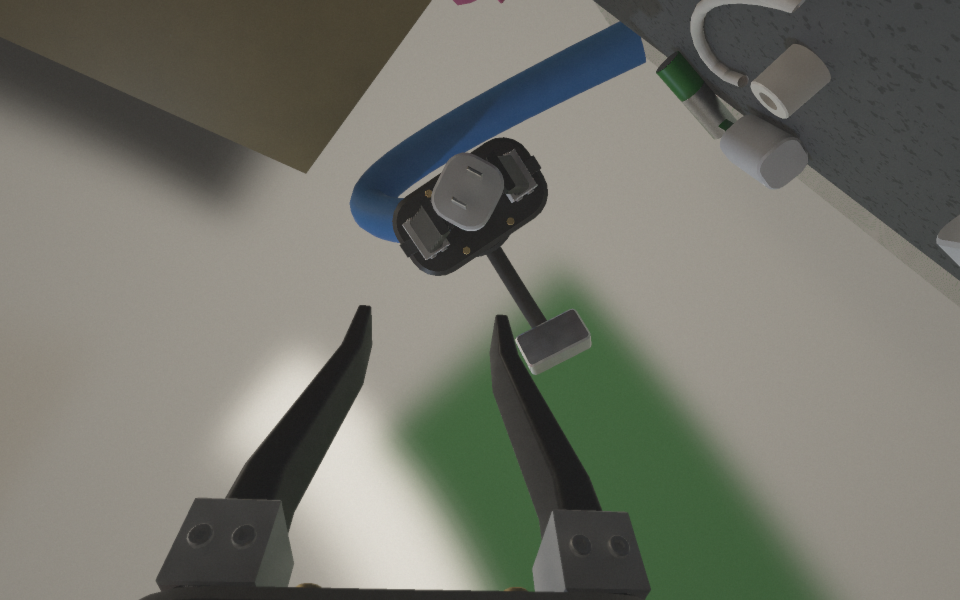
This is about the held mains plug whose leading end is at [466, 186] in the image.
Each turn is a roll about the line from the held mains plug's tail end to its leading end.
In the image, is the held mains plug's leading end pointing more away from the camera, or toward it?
toward
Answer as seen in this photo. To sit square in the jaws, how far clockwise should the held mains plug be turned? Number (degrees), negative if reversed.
29
